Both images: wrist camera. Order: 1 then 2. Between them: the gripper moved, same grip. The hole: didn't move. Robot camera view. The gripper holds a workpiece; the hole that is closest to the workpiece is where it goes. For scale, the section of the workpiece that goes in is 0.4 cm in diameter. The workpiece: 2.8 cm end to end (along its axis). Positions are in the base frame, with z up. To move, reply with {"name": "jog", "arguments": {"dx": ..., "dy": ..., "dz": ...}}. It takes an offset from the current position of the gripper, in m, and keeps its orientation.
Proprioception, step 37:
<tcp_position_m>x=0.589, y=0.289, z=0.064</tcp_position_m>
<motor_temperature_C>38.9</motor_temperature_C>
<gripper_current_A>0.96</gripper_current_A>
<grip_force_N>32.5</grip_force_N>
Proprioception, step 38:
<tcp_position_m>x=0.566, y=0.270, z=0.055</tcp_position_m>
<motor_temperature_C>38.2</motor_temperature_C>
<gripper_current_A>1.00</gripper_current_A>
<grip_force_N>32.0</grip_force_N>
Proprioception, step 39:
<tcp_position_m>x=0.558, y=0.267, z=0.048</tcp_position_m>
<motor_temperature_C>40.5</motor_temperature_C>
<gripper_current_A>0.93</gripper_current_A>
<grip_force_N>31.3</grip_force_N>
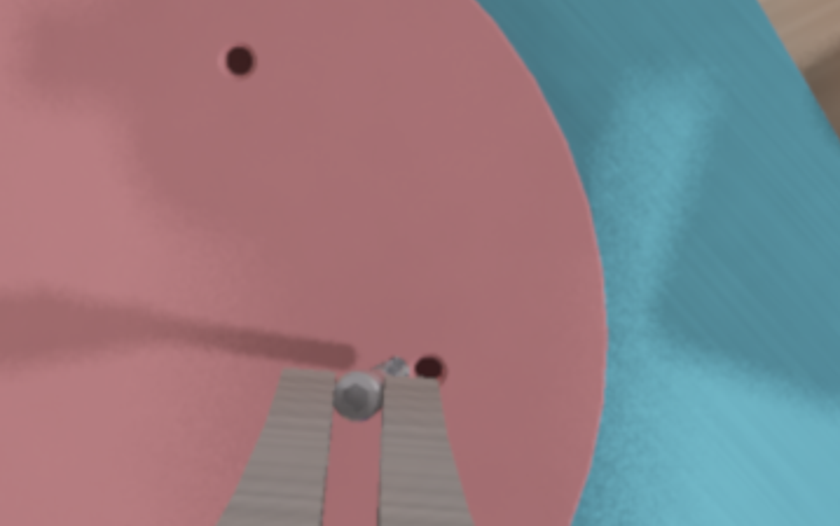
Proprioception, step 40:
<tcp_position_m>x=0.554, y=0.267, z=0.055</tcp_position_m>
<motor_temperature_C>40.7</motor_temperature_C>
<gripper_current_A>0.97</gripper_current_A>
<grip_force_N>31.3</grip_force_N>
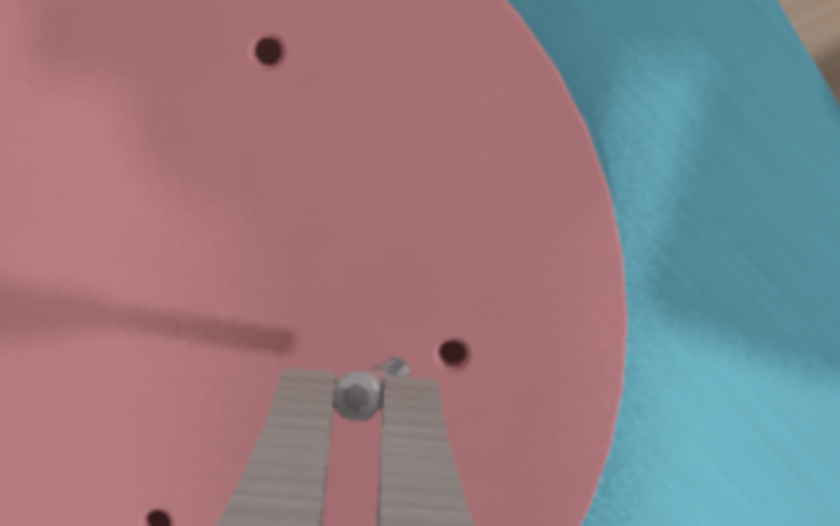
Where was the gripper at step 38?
x=0.566, y=0.270, z=0.055

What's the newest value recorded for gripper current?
0.97 A

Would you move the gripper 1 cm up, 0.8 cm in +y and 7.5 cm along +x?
{"name": "jog", "arguments": {"dx": 0.075, "dy": 0.008, "dz": 0.010}}
